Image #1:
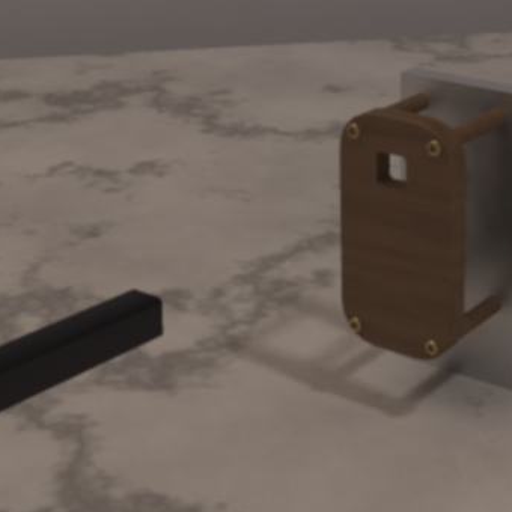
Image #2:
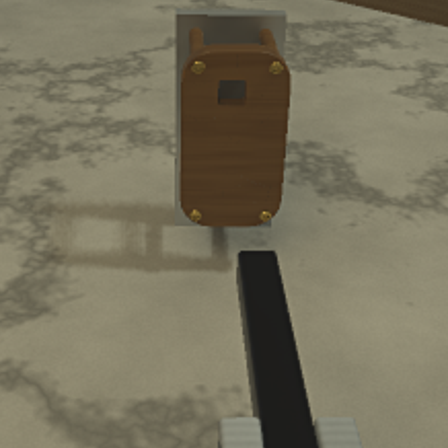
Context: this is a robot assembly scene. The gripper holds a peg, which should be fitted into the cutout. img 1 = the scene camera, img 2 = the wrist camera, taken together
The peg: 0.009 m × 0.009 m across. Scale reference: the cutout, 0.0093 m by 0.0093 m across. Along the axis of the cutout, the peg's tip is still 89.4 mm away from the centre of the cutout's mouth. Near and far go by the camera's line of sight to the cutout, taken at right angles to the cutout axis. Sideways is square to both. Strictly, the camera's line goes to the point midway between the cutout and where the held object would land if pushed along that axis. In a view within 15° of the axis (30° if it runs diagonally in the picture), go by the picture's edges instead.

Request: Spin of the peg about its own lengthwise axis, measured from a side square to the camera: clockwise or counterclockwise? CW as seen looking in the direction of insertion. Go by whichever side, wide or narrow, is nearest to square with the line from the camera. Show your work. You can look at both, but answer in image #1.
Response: Across its tip, its midline runs from (148, 294) to (149, 329)
Square to the camera, that would run from (140, 294) to (156, 329)
So it's rolled about 31° clockwise
Answer: Clockwise
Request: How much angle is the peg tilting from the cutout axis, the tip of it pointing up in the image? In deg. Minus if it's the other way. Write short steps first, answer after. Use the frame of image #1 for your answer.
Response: Tip at (148, 311)
30 mm back along its center line: (37, 361)
If it were straight, that would be at (37, 368)
The difference has a component of 6.1 px up in the image
At about 5.23 px/mm, that's 6.1 / 5.23 = 1.2 mm
Its back end leans asin(1.2 / 30) = 2° that way, so its tip points down in the image
Answer: -2
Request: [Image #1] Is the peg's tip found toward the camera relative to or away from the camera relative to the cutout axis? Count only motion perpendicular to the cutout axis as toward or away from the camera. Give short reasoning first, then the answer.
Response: Image #1: tip at (148, 311), cutout at (390, 171)
Image #2: tip at (256, 266), cutout at (232, 93)
Let g be the gap along the axis, d the offset away from image #1's camera, and s the offset downward in image #1
s ≈ 4.1 mm
In image #1 it looks 58.4 mm out along the axis: 0.63 g + 0.78 d - 0.01 s = 58.4
In image #2 it looks -1.0 mm across the axis (right is positive): -0.93 d + 0.37 s = -1.0
Solving: g = 89.4 mm, d = 2.7 mm
Answer: Away
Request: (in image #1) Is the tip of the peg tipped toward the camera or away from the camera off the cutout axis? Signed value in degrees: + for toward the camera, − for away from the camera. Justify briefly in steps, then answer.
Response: If it were straight, the peg would be seen about 50° from end-on
It's seen about 49° from end-on
Its back end leans 50 - 49 = 1° toward the camera, so its tip points away from the camera
Answer: -1
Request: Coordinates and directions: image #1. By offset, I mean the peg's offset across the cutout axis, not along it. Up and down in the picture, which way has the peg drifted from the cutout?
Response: Down
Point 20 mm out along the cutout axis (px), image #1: (345, 193)
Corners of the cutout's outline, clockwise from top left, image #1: (376, 151), (405, 157), (405, 191), (376, 184)
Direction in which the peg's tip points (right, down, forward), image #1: [0.53, -0.23, 0.81]
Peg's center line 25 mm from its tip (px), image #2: (267, 335)
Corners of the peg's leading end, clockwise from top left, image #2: (239, 251), (274, 251), (272, 280), (238, 280)
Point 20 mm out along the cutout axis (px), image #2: (236, 118)
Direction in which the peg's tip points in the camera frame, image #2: [-0.03, -0.44, 0.90]
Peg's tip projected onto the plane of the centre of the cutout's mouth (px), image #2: (231, 106)
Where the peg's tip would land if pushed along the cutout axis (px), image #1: (390, 188)
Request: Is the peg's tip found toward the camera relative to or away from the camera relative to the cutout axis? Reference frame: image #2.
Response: Away
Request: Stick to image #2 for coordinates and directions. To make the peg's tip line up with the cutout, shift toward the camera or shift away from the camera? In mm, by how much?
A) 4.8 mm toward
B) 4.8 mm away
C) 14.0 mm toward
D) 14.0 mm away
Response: A
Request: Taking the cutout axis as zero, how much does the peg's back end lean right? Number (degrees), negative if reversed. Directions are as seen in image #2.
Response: 0
